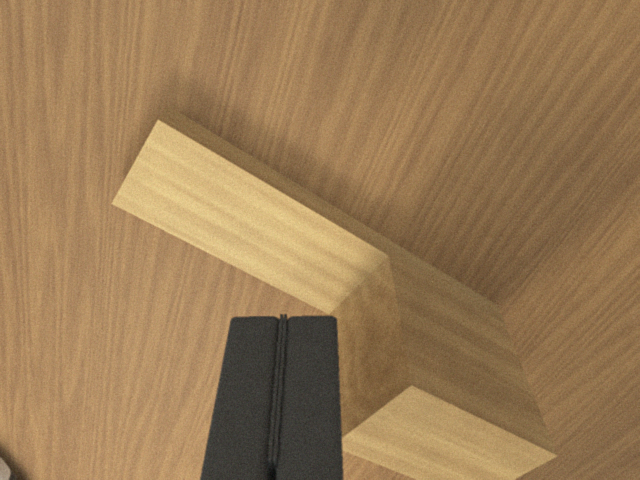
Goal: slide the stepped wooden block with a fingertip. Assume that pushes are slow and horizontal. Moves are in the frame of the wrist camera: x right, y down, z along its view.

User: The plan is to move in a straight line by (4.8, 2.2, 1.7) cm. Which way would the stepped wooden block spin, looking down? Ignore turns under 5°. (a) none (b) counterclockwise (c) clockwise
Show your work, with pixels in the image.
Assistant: The push goes from (285, 333) to (456, 398).
In the image, it goes mostly right.
The center of mass is at (395, 337). Projected to the push's height, it's at (406, 408).
The push's line passes above the center of mass.
Pushing right, above the center of mass, turns it clockwise.
Answer: c
